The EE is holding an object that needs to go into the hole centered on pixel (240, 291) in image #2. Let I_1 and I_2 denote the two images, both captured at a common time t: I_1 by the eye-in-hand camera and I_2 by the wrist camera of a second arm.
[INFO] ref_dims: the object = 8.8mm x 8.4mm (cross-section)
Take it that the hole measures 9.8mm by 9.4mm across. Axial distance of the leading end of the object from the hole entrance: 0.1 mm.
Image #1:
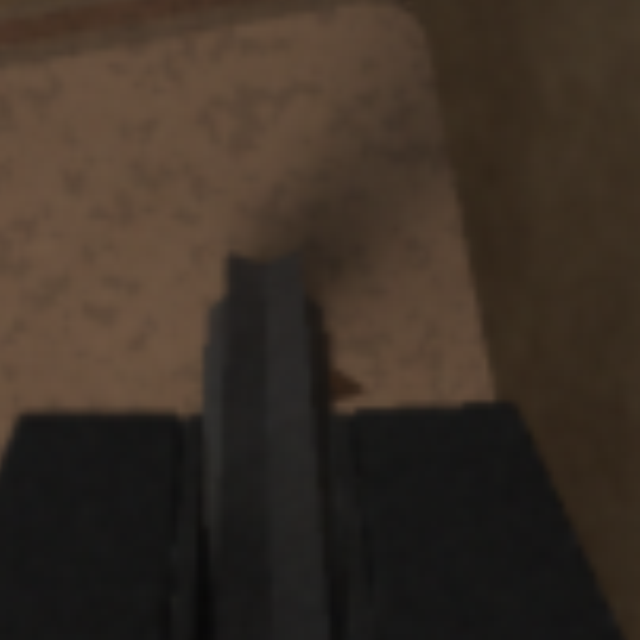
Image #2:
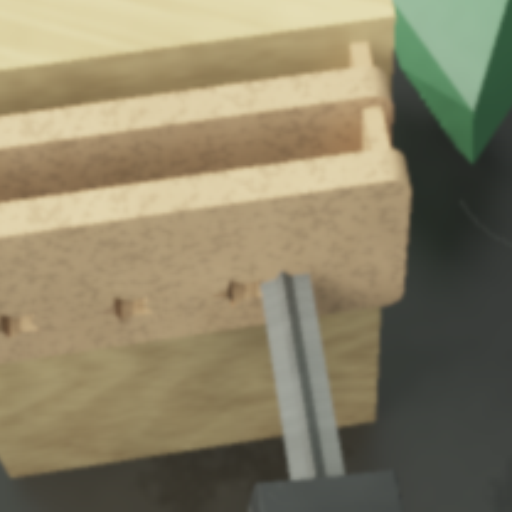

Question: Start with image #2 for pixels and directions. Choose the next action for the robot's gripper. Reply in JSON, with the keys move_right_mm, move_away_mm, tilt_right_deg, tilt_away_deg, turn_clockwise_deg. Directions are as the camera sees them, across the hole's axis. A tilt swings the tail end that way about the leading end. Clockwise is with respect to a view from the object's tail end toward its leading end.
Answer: {"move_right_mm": -8.1, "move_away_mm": 1.2, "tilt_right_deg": 0, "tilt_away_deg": 0, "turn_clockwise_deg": -10}
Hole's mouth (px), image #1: (302, 384)
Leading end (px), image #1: (264, 294)
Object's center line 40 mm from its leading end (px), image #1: (270, 545)
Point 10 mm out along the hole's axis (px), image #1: (305, 439)
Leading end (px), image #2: (286, 282)
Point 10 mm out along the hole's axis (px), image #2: (248, 342)
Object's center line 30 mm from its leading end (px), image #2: (312, 440)
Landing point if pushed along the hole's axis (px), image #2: (285, 281)
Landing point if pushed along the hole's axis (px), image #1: (264, 294)
